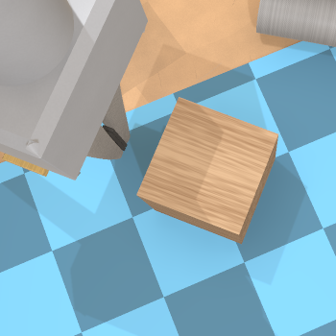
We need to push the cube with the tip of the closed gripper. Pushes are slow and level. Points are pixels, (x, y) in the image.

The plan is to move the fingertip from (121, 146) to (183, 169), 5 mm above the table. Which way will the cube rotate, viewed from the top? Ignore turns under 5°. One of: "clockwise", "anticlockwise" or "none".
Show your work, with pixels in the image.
In the image, it goes mostly right.
The center of mass is at (212, 175). Projected to the push's height, it's at (215, 183).
The push's line passes through the center of mass.
Pushing right, through the center of mass, slides it with almost no turn.
Answer: none
